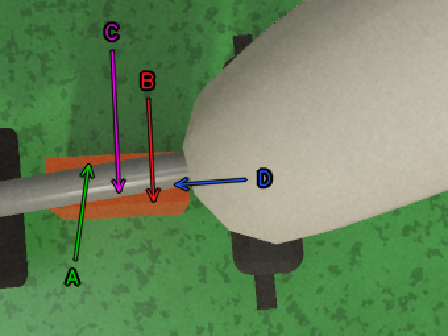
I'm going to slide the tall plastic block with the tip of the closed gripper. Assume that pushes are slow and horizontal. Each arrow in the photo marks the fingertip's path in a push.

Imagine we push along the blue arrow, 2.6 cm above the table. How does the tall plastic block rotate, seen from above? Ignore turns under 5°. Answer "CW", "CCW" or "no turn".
no turn
